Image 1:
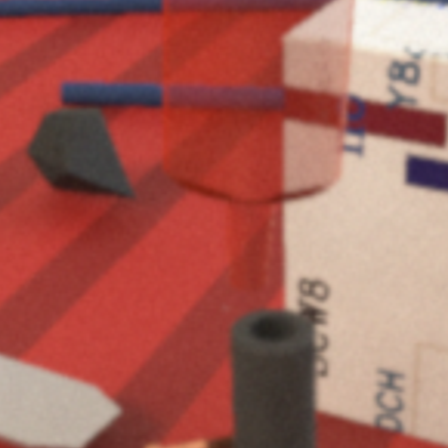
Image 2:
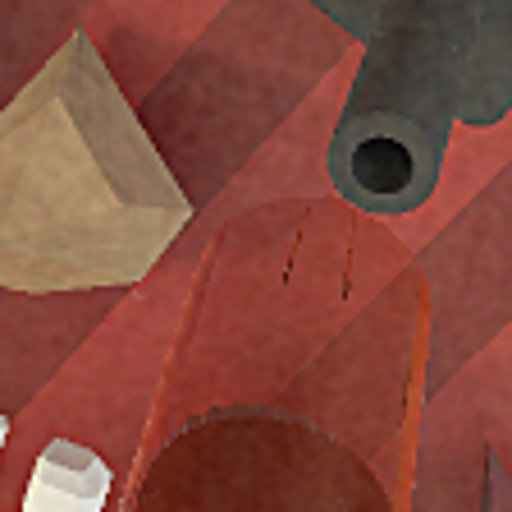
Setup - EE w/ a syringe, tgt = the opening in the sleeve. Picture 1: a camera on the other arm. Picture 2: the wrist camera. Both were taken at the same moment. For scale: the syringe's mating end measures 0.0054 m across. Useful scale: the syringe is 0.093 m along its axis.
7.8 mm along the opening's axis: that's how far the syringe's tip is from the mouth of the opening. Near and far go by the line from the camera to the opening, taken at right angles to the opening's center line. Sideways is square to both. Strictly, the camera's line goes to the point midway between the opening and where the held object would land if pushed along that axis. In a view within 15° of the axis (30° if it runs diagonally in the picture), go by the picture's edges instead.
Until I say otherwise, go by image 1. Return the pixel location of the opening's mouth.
(273, 328)
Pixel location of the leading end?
(247, 281)
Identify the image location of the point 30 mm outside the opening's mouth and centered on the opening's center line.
(270, 87)
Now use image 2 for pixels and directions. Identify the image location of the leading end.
(330, 219)
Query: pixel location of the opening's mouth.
(382, 166)
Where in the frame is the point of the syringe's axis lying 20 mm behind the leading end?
(303, 340)
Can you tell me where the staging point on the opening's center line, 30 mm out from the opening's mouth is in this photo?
(327, 339)
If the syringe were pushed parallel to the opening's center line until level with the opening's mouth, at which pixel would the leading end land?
(344, 178)
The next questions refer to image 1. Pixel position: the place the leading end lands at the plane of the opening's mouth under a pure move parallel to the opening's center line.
(248, 340)
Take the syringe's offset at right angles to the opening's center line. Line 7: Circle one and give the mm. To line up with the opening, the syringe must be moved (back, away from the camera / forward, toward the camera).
Back, away from the camera, 2.5 mm
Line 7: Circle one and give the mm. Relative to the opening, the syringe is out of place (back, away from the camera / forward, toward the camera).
Forward, toward the camera, 2.5 mm
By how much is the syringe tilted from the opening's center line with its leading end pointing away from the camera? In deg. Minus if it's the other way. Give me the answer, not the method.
0
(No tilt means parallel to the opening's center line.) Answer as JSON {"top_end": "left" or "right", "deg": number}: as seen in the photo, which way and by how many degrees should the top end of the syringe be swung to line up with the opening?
{"top_end": "left", "deg": 3}
